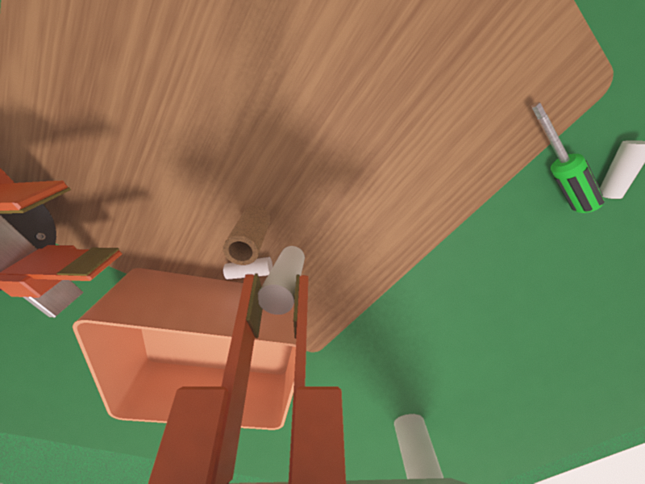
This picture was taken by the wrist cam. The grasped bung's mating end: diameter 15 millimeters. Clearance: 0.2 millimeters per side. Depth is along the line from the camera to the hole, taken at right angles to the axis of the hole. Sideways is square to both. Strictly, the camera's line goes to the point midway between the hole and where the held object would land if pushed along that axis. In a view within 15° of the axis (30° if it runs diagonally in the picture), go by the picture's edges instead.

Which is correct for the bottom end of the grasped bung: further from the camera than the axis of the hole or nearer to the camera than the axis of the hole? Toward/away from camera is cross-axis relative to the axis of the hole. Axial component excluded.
nearer

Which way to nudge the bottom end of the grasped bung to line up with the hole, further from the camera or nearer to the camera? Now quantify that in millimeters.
further, 18.7 mm

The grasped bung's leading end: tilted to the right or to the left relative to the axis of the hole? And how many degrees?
right, 7.9°

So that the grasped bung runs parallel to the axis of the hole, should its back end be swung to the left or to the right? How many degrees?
right, 7.9°

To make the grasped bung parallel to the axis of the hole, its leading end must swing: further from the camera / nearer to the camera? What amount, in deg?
nearer, 3.1°
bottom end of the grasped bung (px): (292, 256)
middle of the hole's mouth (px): (240, 251)
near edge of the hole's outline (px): (243, 241)
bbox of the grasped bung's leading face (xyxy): [281, 246, 304, 267]
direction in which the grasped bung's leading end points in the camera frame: [0.08, -0.41, 0.91]
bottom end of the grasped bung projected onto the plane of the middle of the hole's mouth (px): (294, 241)
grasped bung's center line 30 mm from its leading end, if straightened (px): (288, 292)
